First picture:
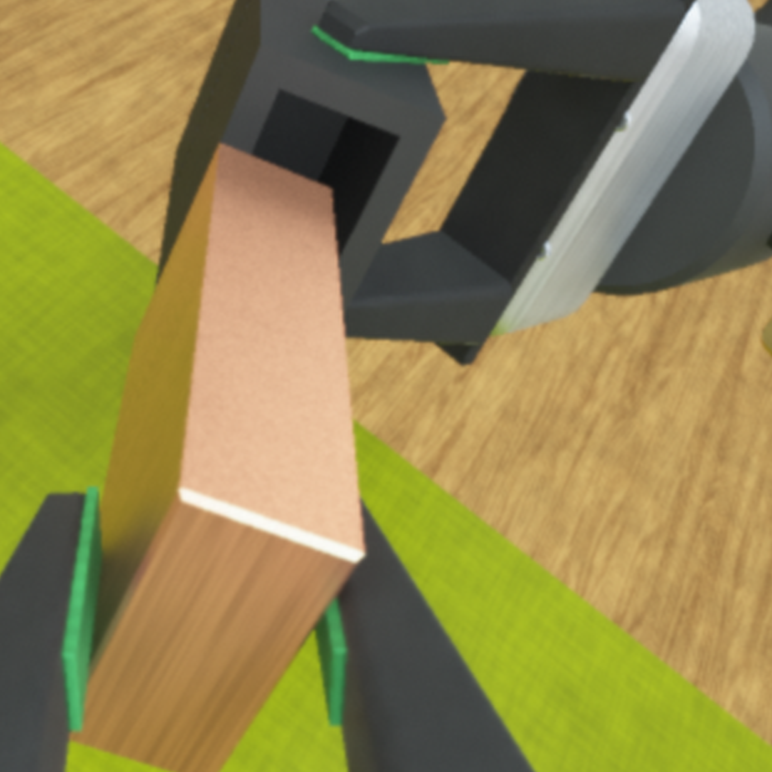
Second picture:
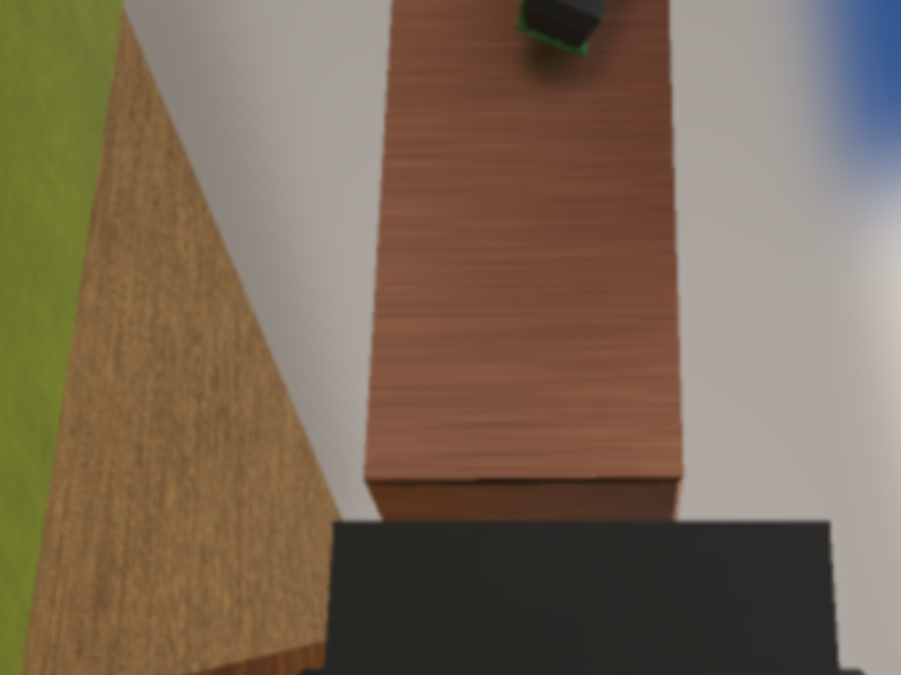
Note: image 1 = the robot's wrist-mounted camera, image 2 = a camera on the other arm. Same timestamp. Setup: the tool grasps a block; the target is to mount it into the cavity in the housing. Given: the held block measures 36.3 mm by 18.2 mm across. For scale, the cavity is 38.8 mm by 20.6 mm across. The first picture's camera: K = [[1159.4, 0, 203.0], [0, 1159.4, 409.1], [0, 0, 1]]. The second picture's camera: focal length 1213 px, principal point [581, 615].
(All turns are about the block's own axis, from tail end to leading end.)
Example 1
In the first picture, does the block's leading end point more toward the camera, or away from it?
Away

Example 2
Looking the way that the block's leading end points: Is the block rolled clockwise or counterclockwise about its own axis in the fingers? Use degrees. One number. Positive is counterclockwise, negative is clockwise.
-23

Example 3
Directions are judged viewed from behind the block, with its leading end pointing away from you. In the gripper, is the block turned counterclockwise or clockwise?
Clockwise
